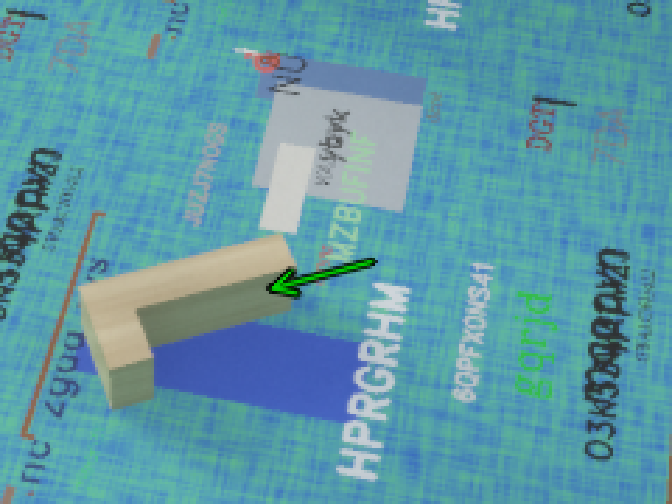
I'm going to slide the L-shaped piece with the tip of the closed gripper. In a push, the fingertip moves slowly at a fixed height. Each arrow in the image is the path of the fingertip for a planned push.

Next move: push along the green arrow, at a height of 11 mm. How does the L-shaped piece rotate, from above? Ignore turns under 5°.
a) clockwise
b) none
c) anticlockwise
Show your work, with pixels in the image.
The push goes from [372, 261] to [272, 288].
In the image, it goes mostly left.
The center of mass is at [173, 311].
The push's line passes through the center of mass.
Pushing left, through the center of mass, slides it with almost no turn.
Answer: b
